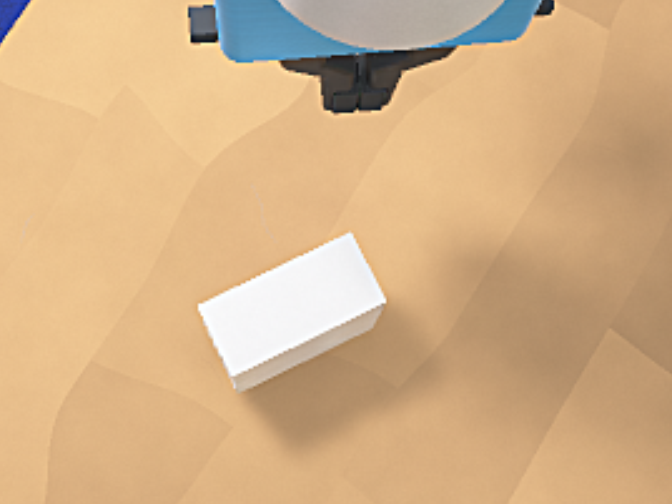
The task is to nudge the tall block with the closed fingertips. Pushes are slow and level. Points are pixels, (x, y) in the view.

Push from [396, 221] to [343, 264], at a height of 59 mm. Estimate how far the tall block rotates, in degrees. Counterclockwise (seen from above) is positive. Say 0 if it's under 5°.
0
